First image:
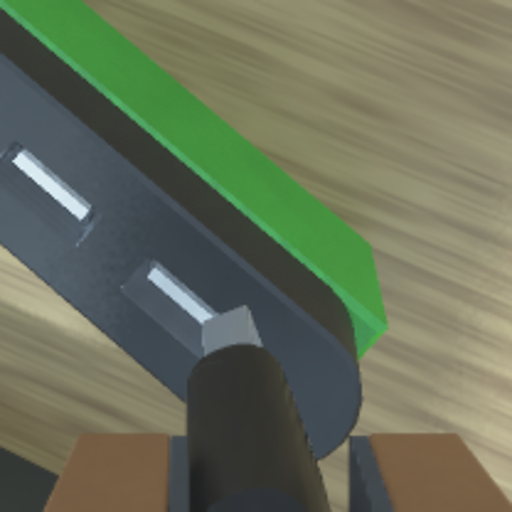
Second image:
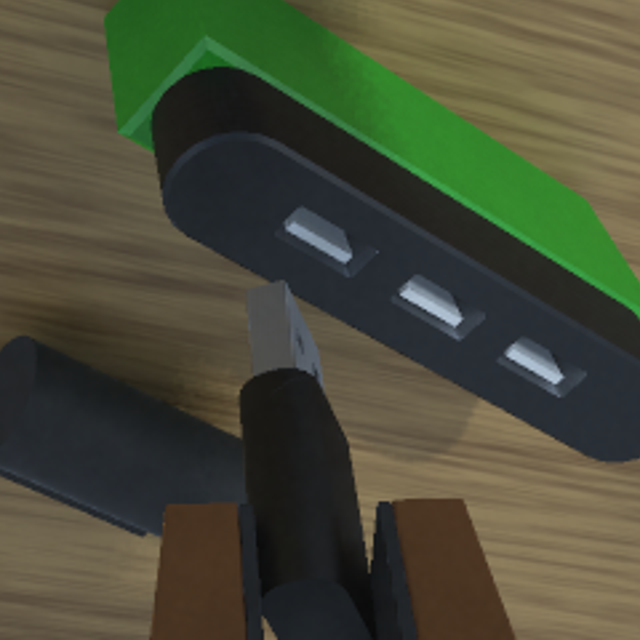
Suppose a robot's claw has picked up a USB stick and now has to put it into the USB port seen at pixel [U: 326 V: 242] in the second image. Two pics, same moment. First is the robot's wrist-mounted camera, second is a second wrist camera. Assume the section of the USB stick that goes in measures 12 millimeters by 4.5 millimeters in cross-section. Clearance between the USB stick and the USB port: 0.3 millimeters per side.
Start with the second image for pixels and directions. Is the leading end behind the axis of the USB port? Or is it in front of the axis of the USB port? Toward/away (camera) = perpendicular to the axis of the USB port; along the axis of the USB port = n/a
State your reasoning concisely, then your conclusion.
The second image: leading end at x=282, y=319, USB port at x=326, y=242
The first image: leading end at x=246, y=372, USB port at x=179, y=311
Let g be the gap along the axis, d the offset away from the second image's camera, and s the offset to the right in the second image
s ≈ -7.2 mm
In the second image it looks 6.1 mm out along the axis: 0.7 g + 0.71 d + 0.02 s = 6.1
In the first image it looks 3.5 mm out along the axis: 0.42 g - 0.8 d + 0.43 s = 3.5
Solving: g = 11.3 mm, d = -2.3 mm
Answer: In front
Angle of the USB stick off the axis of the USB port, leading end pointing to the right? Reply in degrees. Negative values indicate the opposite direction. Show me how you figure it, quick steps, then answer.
Leading end at x=282, y=319
30 mm back along its center line: x=316, y=603
If it were straight, that would be at x=353, y=588
The difference has a component of 39.6 px to the left
At about 11.64 px/mm, that's 39.6 / 11.64 = 3.4 mm
Its rear end leans asin(3.4 / 30) = 7° that way, so its leading end points to the right
Answer: +7
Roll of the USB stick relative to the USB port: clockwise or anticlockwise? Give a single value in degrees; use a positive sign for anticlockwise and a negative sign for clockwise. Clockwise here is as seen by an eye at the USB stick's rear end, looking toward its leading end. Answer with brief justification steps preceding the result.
Across its leading end, its midline runs from x=262, y=325 to x=302, y=314
Matched to the USB port, that would run from x=268, y=331 to x=296, y=308
So it's rolled about 30° clockwise
Answer: -30
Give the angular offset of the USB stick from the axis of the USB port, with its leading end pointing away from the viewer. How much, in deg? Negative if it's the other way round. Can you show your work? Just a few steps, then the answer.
If it were straight, the USB stick would be seen about 47° from end-on
It's seen about 49° from end-on
Its rear end leans 49 - 47 = 2° away from the viewer, so its leading end points toward the viewer
Answer: -2
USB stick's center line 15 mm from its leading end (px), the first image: x=257, y=457
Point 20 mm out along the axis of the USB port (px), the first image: x=153, y=414
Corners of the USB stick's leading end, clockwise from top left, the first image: x=201, y=320, x=247, y=303, x=291, y=424, x=246, y=440
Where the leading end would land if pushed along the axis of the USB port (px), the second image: x=262, y=246
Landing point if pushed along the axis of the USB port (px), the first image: x=251, y=318
